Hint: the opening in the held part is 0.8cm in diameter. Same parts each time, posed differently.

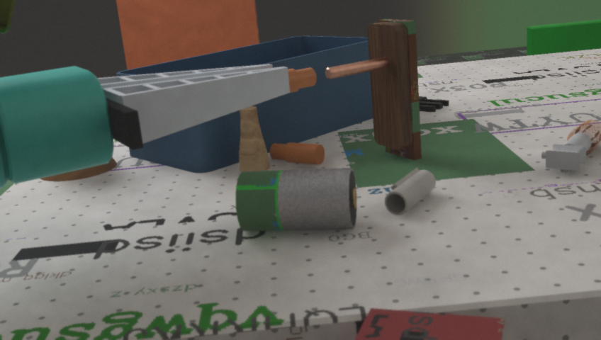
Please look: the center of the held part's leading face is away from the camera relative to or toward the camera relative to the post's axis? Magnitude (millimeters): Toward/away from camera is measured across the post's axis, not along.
0.0 mm
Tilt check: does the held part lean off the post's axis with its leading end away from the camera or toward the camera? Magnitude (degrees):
0 degrees
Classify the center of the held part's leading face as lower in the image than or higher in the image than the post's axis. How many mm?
0.0 mm
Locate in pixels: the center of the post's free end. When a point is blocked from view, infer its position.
(327, 73)
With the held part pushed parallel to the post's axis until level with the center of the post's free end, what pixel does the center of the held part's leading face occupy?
(327, 73)
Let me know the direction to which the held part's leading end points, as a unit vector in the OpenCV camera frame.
[0.86, -0.22, 0.47]

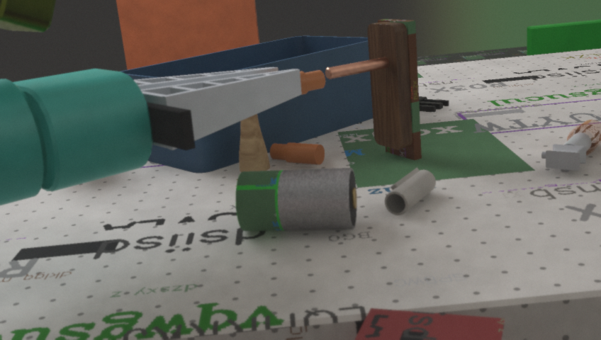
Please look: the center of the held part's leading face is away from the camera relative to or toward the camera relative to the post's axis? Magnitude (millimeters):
1.6 mm toward
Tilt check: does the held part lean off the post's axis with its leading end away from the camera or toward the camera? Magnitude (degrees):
0 degrees
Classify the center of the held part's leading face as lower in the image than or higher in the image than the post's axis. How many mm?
2.6 mm lower
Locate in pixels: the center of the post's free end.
(327, 73)
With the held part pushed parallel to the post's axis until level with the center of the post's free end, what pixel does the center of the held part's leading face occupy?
(329, 77)
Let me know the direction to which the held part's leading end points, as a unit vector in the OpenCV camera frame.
[0.86, -0.22, 0.47]

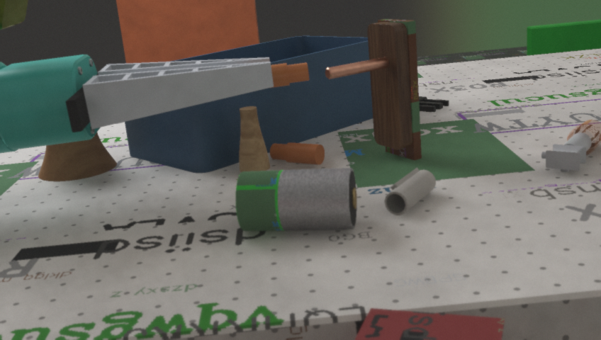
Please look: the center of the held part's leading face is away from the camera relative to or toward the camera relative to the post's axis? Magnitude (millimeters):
11.2 mm away
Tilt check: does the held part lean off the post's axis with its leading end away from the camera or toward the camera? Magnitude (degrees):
26 degrees toward
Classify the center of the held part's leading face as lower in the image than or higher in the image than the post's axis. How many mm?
3.7 mm higher
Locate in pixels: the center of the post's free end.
(327, 73)
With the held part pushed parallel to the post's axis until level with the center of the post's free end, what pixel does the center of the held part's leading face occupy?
(317, 69)
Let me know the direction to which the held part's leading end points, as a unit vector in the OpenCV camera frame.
[0.99, -0.14, 0.04]

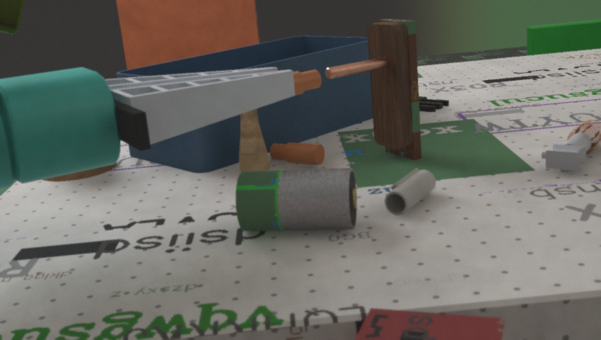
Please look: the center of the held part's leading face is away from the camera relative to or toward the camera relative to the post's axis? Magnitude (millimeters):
0.4 mm away
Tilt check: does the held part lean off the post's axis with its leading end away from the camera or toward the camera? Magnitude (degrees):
1 degree toward
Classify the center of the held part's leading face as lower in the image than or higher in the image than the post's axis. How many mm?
1.8 mm lower
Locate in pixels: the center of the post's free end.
(327, 73)
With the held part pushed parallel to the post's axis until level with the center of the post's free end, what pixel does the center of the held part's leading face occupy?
(327, 76)
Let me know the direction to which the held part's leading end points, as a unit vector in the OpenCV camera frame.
[0.85, -0.25, 0.46]

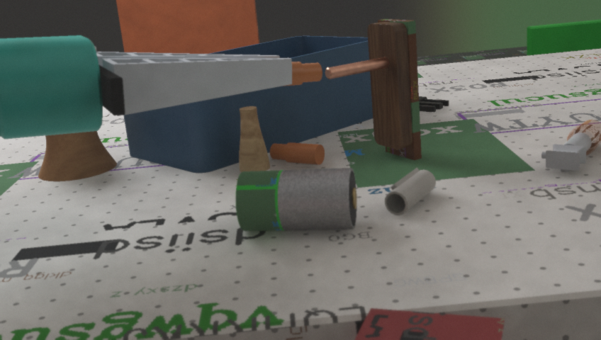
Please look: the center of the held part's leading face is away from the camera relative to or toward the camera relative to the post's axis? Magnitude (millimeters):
2.4 mm toward
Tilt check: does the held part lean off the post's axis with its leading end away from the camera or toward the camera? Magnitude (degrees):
6 degrees toward
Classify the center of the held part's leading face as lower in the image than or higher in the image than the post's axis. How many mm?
2.1 mm higher
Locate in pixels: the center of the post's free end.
(327, 73)
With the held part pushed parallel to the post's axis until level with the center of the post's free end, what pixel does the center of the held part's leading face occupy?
(328, 70)
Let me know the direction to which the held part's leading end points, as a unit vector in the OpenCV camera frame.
[0.91, -0.11, 0.39]

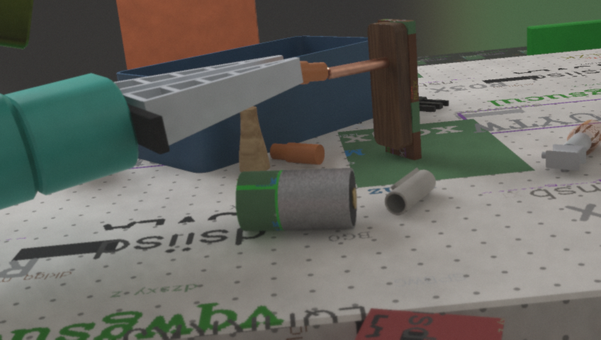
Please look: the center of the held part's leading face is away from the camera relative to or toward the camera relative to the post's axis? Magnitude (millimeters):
0.2 mm toward
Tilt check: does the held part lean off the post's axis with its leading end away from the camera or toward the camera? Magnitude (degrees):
1 degree toward
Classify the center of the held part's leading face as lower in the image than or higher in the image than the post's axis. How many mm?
1.9 mm higher
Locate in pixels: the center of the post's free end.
(327, 73)
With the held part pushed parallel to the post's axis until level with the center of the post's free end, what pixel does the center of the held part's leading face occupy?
(327, 70)
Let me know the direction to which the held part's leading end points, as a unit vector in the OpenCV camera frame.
[0.88, -0.12, 0.46]
